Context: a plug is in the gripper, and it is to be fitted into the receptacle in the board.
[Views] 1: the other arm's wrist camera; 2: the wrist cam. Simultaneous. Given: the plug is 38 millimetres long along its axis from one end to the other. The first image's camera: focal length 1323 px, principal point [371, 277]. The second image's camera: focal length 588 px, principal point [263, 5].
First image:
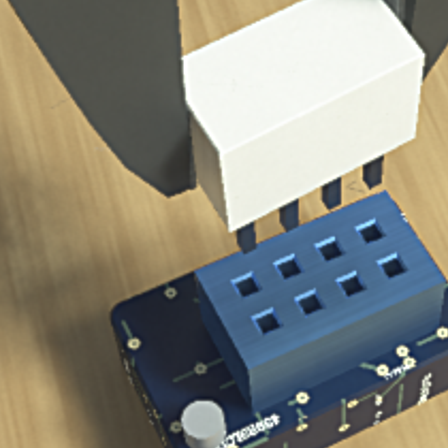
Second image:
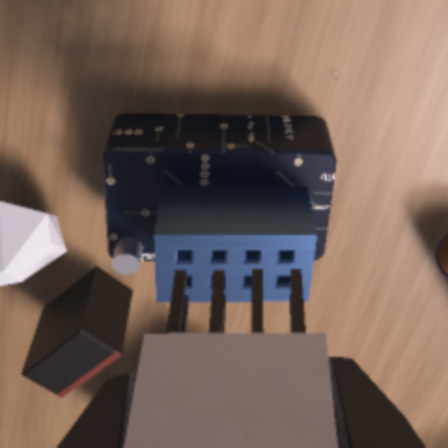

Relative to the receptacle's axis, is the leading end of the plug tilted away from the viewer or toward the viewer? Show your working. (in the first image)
If it were straight, the plug would be seen about 35° from end-on
It's seen about 30° from end-on
Its back end leans 35 - 30 = 5° toward the viewer, so its leading end points away from the viewer
Answer: away
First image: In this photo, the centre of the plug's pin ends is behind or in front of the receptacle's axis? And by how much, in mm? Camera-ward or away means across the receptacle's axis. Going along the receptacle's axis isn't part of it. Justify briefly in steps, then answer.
The first image: leading end at [298, 195], receptacle at [320, 275]
The second image: leading end at [238, 285], receptacle at [234, 269]
Let g be the gap along the axis, d the offset away from the first image's camera, and s the offset to the right in the first image
s ≈ -3.6 mm
In the first image it looks 13.4 mm out along the axis: 0.52 g + 0.85 d + 0.01 s = 13.4
In the second image it looks 3.1 mm out along the axis: 0.74 g - 0.59 d + 0.33 s = 3.1
Solving: g = 12.4 mm, d = 8.2 mm
Answer: behind, 8.2 mm
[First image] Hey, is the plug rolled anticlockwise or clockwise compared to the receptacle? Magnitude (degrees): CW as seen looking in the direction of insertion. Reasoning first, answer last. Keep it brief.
Across its leading end, its midline runs from [228, 230] to [365, 160]
Matched to the receptacle, that would run from [226, 227] to [367, 164]
So it's rolled about 4° anticlockwise
Answer: anticlockwise, 4 degrees
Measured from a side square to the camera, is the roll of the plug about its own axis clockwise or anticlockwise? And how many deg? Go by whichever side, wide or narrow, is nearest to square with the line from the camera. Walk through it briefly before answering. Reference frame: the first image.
Across its leading end, its midline runs from [228, 230] to [365, 160]
Square to the camera, that would run from [218, 197] to [377, 192]
So it's rolled about 29° anticlockwise
Answer: anticlockwise, 29 degrees
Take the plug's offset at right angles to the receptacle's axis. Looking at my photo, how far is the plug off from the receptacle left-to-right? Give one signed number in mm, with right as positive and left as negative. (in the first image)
-3.6 mm
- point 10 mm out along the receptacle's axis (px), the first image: [320, 244]
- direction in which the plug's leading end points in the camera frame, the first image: [-0.03, 0.44, 0.90]
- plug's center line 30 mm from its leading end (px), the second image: [233, 444]
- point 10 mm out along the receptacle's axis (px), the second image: [235, 306]
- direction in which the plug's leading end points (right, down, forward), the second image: [-0.01, -0.47, 0.88]
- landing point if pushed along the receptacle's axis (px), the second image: [238, 241]
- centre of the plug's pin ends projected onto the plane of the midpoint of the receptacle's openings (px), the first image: [299, 236]
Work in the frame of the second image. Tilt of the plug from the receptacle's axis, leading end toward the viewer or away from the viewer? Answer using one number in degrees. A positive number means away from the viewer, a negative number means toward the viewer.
-4
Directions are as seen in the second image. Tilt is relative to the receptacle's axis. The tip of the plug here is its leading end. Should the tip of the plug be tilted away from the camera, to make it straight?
Yes
